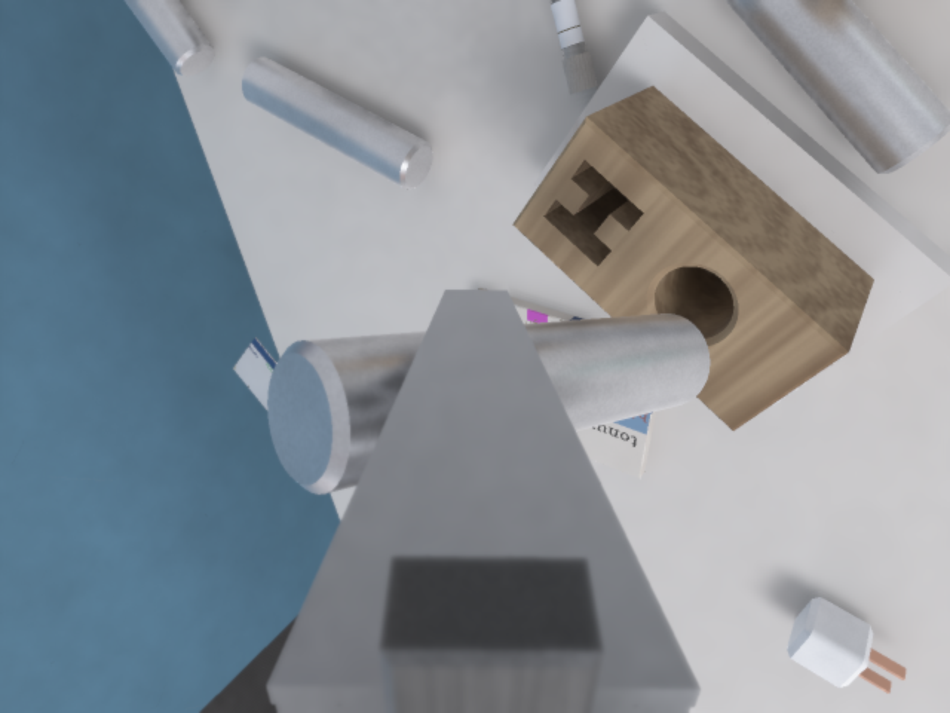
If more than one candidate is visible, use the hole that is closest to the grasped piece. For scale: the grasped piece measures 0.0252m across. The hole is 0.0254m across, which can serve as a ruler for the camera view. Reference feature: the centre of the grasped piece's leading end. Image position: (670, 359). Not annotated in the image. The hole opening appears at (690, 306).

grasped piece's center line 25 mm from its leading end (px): (615, 368)
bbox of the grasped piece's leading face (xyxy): [636, 320, 706, 398]
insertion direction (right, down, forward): [0.55, -0.45, 0.71]
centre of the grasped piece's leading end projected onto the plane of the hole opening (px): (712, 303)
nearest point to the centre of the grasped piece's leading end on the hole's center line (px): (646, 361)

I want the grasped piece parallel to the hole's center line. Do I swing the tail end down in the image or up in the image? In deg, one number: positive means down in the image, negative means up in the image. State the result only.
17

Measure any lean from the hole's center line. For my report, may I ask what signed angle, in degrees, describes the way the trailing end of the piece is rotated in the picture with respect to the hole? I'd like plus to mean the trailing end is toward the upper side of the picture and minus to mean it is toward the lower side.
+17°

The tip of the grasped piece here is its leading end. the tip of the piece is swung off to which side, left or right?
right

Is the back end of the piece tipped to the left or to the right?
left

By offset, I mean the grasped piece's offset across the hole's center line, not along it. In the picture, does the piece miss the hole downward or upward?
It misses upward in the picture.

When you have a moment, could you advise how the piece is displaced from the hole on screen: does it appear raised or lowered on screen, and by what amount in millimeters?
Raised, 2.9 mm
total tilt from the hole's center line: 24°
